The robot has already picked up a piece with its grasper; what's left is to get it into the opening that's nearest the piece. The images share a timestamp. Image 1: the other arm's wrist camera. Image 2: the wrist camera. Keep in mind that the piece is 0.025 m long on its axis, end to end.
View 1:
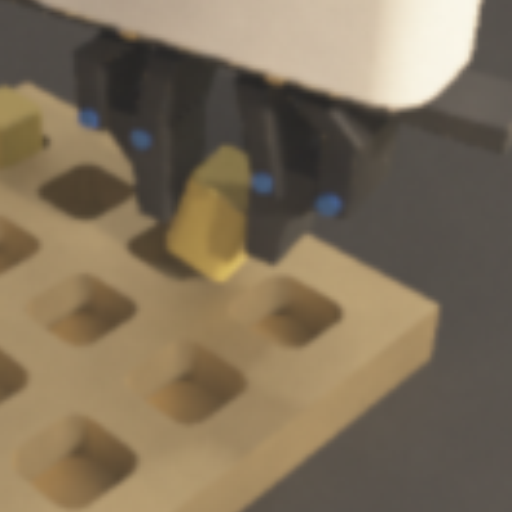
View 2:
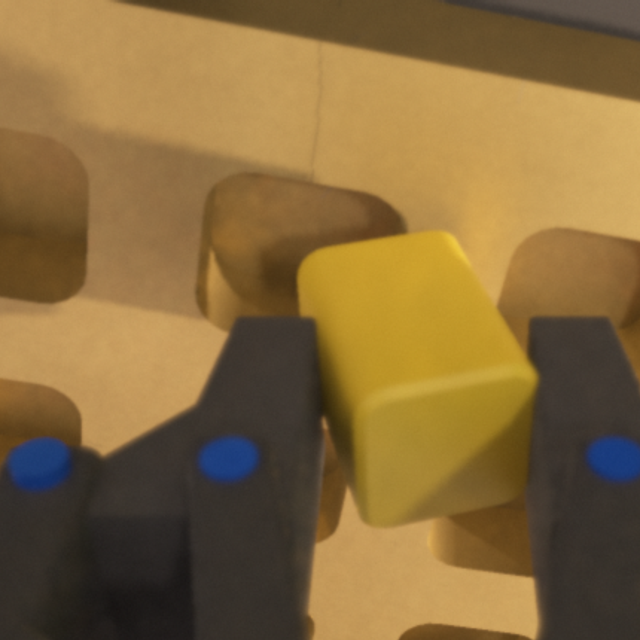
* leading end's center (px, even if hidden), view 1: (208, 247)
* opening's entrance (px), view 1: (179, 246)
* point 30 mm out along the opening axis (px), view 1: (181, 148)
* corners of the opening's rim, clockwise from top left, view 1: (117, 246), (177, 210), (241, 247), (181, 286)
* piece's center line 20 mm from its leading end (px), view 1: (232, 192)
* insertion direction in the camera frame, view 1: [0.06, 0.83, 0.55]
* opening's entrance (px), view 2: (297, 266)
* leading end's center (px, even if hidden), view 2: (378, 303)
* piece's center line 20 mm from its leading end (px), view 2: (433, 420)
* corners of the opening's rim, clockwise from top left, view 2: (208, 163), (412, 200), (376, 357), (191, 327)
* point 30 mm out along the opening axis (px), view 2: (269, 450)
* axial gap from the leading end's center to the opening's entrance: 4.9 mm
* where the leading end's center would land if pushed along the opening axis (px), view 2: (380, 278)
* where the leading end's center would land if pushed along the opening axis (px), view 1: (207, 263)
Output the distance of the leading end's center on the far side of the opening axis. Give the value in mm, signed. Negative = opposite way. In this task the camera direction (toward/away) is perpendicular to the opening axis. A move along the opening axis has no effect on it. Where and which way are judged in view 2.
+0.4
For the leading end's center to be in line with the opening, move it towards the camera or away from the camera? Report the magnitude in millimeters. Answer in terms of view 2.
towards, 0.4 mm
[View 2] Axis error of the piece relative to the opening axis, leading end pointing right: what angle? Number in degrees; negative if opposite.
-16.9
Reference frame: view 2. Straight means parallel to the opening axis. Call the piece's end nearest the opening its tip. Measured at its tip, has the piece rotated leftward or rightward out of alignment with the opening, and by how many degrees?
Leftward, 16.9°
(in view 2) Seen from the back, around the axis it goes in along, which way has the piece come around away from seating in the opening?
Counterclockwise
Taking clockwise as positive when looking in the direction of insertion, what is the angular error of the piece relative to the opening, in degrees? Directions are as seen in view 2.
-11.4°
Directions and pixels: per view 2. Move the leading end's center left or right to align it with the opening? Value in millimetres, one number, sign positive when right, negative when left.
-9.2
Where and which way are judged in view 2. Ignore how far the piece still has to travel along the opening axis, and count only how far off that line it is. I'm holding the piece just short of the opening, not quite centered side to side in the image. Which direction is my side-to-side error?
Rightward.
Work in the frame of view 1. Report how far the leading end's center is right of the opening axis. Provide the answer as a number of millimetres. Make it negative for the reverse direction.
+7.1
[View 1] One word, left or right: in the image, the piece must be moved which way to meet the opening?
left
